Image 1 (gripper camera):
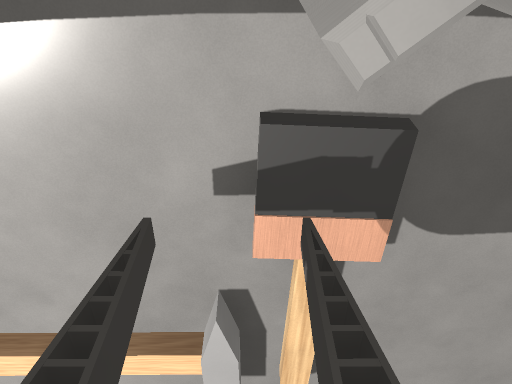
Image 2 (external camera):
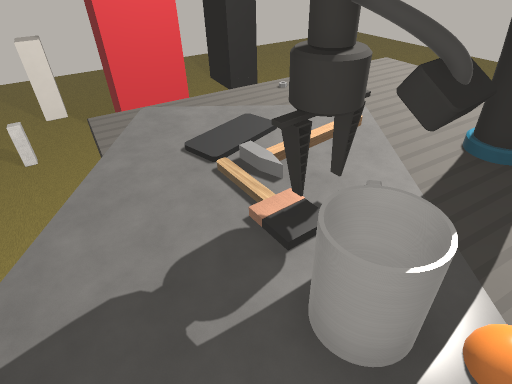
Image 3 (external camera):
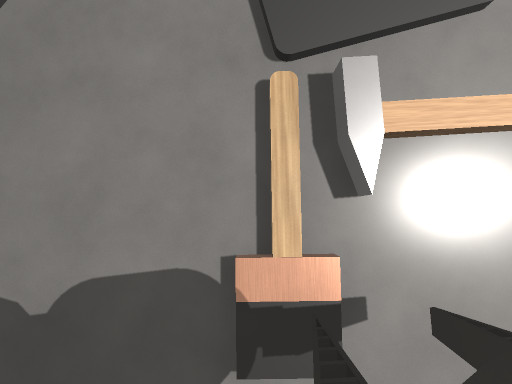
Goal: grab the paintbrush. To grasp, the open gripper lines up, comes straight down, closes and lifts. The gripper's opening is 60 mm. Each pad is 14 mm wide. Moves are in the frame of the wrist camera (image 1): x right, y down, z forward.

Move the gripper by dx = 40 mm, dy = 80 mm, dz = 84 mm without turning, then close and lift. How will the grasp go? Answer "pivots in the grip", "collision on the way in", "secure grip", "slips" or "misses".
secure grip

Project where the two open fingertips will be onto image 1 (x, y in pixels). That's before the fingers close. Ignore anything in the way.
(254, 349) and (351, 349)
